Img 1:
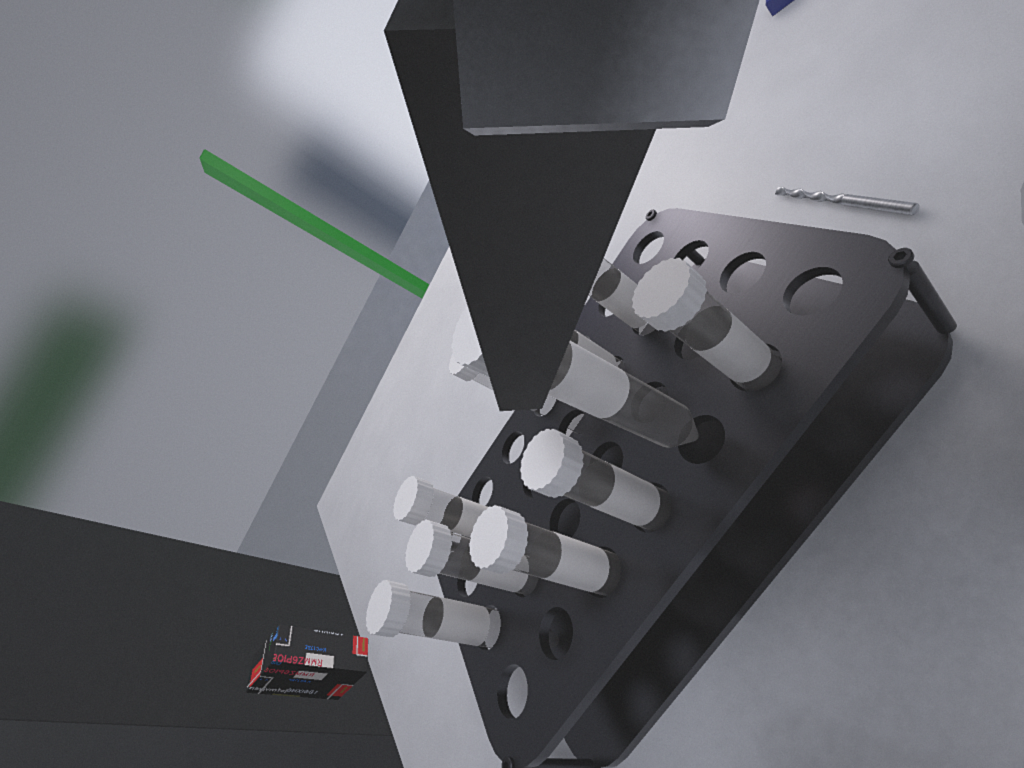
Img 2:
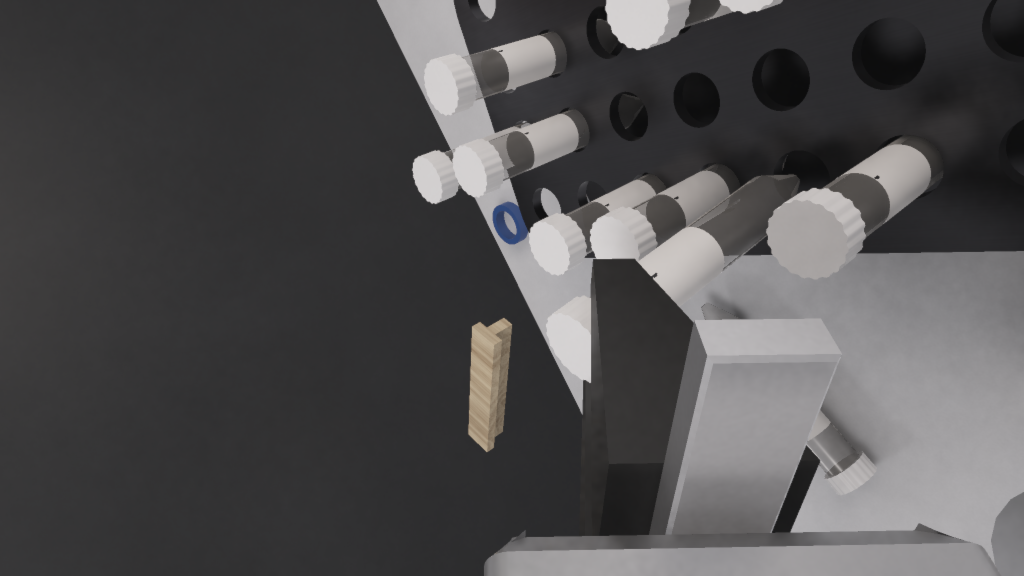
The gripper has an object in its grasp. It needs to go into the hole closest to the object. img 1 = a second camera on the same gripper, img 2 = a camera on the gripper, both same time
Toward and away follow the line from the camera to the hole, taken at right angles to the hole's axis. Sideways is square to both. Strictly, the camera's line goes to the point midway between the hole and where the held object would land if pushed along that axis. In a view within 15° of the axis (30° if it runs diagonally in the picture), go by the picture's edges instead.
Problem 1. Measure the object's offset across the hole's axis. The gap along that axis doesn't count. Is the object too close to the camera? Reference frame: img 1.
No.

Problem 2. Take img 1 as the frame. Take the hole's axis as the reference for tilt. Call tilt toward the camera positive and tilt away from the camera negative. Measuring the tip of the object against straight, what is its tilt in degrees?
-5°

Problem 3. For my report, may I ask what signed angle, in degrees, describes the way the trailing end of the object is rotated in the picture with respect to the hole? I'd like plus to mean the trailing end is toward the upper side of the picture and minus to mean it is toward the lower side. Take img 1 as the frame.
-3°

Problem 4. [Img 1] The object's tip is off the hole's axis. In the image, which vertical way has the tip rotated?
Up

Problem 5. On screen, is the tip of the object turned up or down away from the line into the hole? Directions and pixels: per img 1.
up
